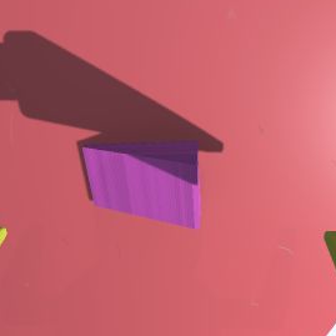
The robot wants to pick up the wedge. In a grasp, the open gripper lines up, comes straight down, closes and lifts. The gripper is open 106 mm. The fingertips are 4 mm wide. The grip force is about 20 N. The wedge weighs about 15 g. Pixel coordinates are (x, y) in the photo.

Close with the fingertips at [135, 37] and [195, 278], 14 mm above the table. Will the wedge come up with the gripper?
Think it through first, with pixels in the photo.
Way in: clear.
The fingers overlap it by 5 mm from their tips.
Width at the pads: 28 mm
Once gripped, the pads press on it about 5° from head-on.
Weight: about 15 g
Center of mass: [156, 180], 8 mm horizontally from the middle of where it's gripped
The pads can hold that.
Answer: Yes.
